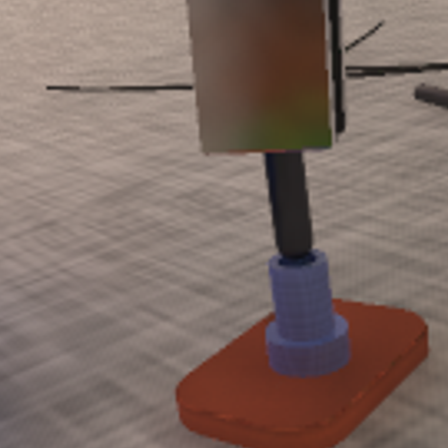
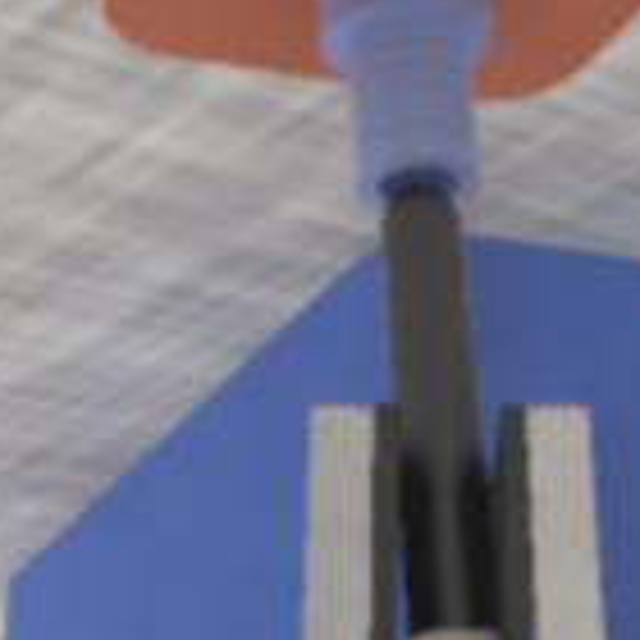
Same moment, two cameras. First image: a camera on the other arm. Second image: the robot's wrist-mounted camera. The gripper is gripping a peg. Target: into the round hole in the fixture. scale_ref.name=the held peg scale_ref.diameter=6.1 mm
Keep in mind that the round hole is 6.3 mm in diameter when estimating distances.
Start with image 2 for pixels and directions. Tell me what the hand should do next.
It's lined up and straight, so slide it straight in.
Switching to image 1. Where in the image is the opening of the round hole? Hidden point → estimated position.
(297, 259)
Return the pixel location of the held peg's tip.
(296, 258)
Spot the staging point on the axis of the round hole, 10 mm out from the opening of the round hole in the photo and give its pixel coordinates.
(289, 199)
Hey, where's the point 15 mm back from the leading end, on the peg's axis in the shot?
(284, 168)
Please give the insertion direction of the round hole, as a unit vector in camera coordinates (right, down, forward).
[0.17, 0.93, 0.34]
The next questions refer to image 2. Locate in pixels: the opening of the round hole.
(418, 185)
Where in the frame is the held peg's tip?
(418, 188)
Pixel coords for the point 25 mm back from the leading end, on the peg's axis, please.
(446, 540)
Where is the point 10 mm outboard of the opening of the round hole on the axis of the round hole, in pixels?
(428, 315)
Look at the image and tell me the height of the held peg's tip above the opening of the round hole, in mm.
0.2 mm
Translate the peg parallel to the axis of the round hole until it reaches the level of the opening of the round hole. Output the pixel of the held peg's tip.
(418, 186)
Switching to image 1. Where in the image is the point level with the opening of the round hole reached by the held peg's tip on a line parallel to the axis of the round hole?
(296, 259)
